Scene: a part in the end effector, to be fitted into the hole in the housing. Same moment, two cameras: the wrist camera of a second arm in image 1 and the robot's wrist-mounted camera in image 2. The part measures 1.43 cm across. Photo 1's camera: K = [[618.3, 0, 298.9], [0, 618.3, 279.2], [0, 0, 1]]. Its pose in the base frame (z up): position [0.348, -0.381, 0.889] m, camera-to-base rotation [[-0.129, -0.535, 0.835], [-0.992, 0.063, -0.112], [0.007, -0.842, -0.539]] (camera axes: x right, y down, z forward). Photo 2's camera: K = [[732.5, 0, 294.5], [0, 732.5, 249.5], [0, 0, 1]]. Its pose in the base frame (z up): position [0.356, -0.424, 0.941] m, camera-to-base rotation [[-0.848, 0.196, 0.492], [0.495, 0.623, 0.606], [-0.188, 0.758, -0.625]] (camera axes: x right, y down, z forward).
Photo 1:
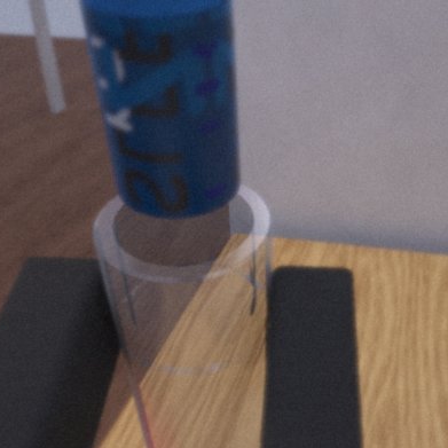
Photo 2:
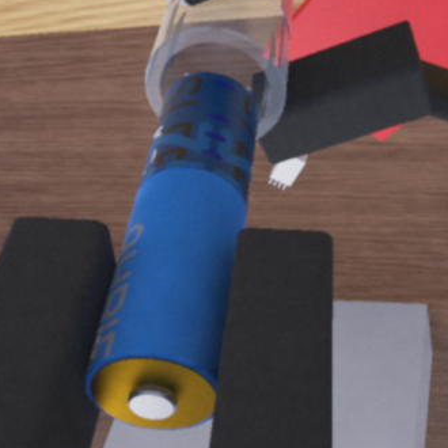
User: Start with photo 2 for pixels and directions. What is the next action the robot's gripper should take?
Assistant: It's lined up and straight, so slide it straight in.

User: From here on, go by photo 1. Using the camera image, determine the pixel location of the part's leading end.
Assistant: (180, 185)

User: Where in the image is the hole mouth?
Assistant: (184, 220)

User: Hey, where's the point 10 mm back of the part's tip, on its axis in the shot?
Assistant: (170, 106)

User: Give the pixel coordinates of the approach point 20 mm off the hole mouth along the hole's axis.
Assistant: (165, 62)

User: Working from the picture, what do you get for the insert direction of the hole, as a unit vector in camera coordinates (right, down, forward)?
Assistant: [-0.03, 0.74, 0.68]

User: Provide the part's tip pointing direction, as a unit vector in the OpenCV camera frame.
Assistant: [-0.03, 0.74, 0.68]

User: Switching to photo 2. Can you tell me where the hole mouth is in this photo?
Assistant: (215, 92)

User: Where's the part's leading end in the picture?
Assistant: (211, 112)

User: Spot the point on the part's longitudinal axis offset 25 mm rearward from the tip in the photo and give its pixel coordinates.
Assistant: (188, 227)

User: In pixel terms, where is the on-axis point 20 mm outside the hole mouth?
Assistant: (198, 175)

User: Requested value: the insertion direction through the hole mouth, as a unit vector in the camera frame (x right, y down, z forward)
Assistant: [0.04, -0.71, 0.70]

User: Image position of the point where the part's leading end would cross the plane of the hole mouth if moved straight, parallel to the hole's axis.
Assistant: (215, 92)

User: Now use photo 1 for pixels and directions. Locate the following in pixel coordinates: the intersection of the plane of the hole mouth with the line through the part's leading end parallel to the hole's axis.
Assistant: (184, 220)
